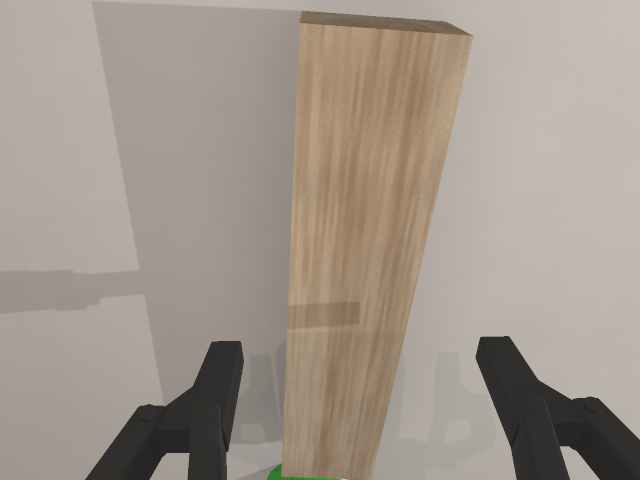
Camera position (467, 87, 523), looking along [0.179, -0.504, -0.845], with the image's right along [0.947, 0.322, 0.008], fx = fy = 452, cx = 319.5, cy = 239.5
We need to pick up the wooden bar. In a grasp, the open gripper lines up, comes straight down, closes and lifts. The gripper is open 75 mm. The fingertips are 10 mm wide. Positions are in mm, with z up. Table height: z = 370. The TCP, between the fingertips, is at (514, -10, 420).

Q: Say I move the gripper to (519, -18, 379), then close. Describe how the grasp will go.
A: It's held firmly, and lifts cleanly.
